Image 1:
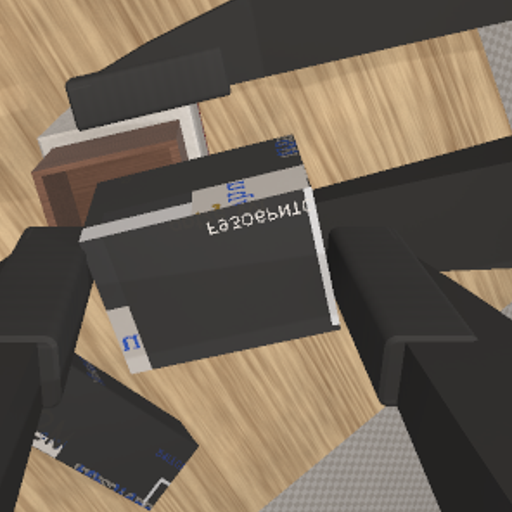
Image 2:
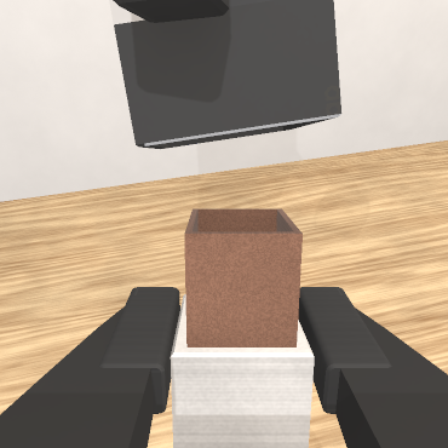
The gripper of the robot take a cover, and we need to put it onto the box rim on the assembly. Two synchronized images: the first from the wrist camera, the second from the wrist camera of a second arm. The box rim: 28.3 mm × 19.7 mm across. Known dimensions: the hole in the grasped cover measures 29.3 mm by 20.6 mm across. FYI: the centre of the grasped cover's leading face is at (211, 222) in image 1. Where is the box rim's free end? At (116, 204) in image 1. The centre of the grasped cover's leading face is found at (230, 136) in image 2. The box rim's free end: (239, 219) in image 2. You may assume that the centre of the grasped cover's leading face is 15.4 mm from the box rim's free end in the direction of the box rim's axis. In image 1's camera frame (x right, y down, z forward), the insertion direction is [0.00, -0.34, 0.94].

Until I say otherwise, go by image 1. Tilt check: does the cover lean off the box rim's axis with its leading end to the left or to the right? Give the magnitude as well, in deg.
Left, 1 deg

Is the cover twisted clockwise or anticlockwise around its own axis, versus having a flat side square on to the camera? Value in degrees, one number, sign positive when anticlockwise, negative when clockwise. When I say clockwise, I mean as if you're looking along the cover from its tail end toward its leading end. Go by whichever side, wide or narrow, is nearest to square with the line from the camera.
12

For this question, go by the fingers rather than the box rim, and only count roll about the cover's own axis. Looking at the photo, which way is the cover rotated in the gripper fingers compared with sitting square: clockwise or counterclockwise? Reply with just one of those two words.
counterclockwise

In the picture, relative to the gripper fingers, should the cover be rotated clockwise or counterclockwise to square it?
It should be rotated clockwise.

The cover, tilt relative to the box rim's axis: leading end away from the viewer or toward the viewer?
Toward

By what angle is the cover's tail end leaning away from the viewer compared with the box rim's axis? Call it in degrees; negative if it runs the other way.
8

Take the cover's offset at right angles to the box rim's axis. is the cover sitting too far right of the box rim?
yes

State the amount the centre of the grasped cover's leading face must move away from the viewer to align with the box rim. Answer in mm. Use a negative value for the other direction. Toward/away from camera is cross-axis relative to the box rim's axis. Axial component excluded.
4.7

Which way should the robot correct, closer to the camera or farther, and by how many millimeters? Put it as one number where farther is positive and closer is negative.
+4.7 mm

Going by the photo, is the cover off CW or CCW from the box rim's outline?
It's off 2° CCW.

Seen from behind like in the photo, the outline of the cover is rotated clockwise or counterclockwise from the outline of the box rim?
counterclockwise
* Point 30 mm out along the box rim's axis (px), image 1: (95, 263)
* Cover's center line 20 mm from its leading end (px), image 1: (214, 284)
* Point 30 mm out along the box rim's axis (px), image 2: (242, 48)
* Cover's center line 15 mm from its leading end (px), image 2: (216, 25)
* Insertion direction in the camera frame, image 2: [0.00, 0.95, 0.31]
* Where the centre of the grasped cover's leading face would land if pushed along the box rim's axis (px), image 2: (229, 238)
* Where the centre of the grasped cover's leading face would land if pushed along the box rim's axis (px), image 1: (210, 196)
